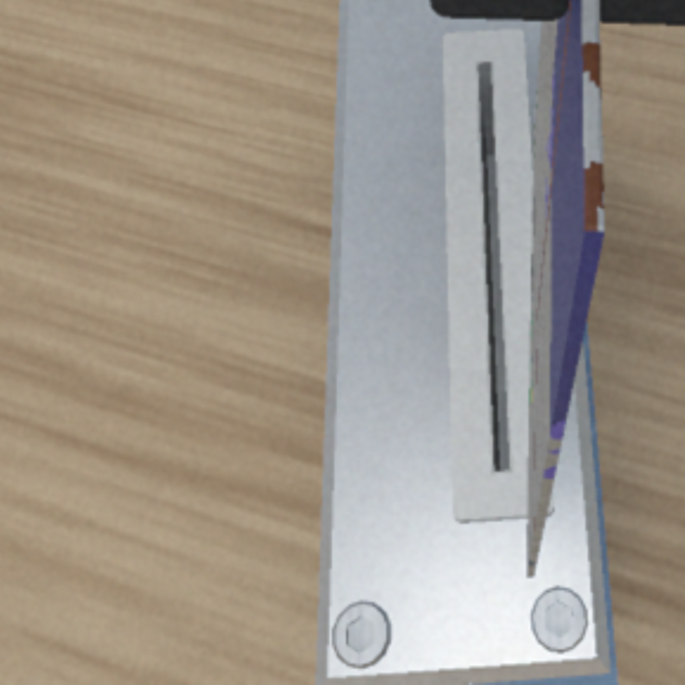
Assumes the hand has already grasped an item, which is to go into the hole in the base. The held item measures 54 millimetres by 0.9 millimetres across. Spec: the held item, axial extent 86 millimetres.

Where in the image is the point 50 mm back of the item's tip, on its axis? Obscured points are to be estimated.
(555, 112)
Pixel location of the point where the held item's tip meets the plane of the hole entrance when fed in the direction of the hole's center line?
(534, 344)
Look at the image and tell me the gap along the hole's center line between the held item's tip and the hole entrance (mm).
8.7 mm
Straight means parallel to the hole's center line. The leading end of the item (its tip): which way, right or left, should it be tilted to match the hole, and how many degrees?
Right, 2.8°
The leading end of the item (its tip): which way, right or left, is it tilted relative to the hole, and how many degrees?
Left, 2.8°
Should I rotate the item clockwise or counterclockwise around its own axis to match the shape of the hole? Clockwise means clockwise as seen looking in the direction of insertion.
counterclockwise
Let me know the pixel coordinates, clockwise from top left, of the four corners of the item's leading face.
(533, 136), (540, 136), (534, 564), (526, 564)
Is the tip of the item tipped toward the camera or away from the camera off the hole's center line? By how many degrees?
toward, 5.0 degrees
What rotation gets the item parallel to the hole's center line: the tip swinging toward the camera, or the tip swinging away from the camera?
away
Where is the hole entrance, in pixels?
(492, 245)
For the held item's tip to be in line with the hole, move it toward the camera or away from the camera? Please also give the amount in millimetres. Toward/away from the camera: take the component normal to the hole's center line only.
away, 13.2 mm
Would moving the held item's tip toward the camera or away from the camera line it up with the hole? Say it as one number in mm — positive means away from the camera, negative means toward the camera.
13.2
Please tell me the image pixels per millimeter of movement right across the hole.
7.6
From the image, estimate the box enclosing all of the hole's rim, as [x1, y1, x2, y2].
[477, 63, 510, 467]
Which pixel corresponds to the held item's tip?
(533, 325)
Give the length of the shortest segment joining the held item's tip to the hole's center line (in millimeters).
13.9 mm
